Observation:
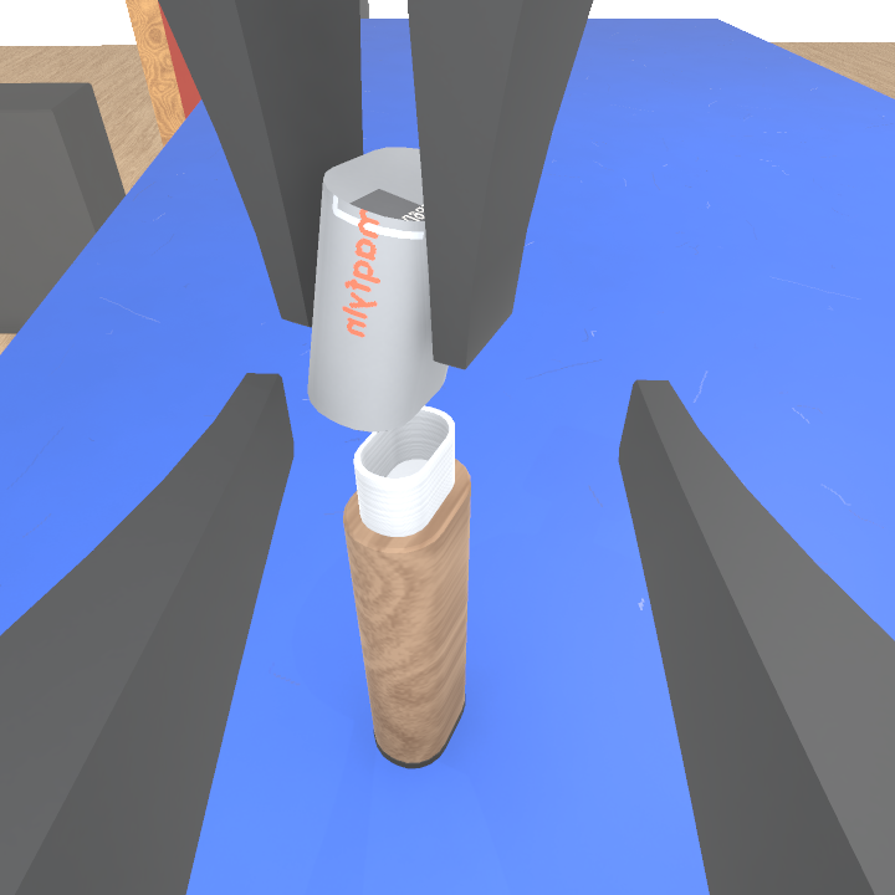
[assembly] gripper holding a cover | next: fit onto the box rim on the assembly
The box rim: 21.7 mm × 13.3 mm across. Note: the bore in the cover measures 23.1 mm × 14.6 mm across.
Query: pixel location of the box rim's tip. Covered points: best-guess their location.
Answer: (405, 441)
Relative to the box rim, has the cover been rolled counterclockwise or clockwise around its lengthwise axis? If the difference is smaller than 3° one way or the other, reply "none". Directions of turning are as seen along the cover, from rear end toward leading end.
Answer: none
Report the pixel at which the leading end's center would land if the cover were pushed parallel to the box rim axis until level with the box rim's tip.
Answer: (384, 448)
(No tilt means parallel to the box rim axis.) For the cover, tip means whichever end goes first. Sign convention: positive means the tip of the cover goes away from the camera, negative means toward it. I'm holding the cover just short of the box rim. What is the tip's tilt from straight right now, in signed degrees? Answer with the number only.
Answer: 2
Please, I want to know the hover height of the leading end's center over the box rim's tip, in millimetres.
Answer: 13.9 mm
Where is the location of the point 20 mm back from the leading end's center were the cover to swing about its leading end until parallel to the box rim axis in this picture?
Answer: (369, 266)
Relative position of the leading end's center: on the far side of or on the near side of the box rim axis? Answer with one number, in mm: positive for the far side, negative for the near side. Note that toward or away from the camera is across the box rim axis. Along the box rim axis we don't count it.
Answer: -1.5
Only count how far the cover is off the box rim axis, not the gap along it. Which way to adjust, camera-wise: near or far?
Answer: Far.
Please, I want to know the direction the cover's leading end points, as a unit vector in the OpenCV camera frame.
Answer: [-0.20, 0.74, 0.65]
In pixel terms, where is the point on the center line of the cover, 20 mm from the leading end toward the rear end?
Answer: (397, 270)
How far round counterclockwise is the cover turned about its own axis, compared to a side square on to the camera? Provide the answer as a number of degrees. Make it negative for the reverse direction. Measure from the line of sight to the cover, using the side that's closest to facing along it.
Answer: -25
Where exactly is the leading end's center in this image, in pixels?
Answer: (379, 382)
